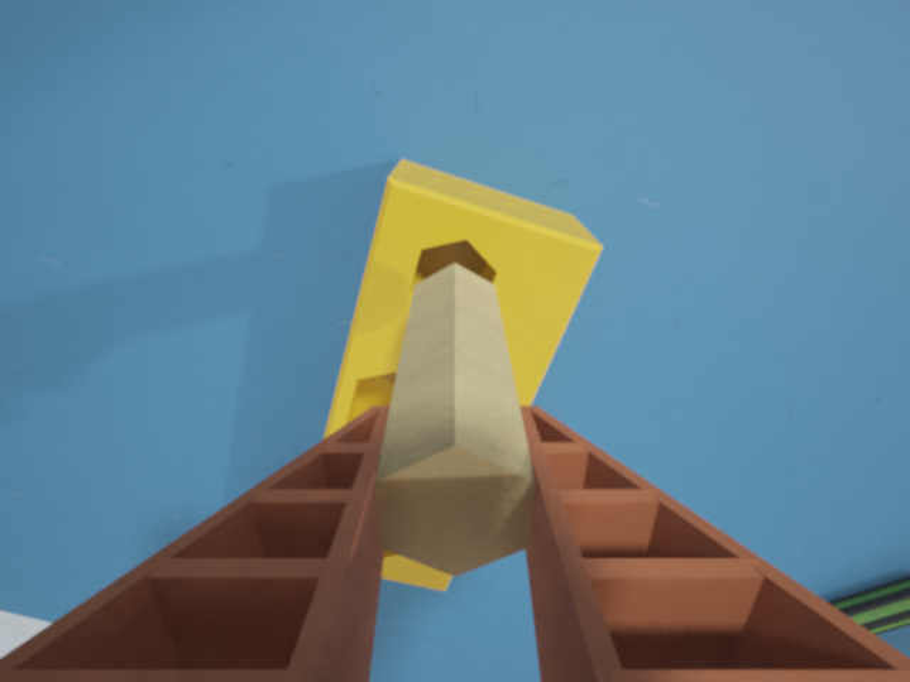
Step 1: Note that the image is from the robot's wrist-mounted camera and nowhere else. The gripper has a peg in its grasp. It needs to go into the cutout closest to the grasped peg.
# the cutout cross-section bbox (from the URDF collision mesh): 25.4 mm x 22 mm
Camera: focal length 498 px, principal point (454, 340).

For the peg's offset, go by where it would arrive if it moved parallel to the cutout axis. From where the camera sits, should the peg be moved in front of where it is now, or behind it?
behind
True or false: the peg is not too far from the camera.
True
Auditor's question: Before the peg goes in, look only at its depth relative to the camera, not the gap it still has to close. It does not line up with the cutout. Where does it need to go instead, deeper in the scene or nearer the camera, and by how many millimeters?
Deeper in the scene, 0.8 mm
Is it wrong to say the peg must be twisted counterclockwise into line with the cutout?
Yes
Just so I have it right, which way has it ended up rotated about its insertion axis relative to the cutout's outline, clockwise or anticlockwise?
Anticlockwise
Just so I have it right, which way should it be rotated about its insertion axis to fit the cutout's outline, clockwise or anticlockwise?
Clockwise
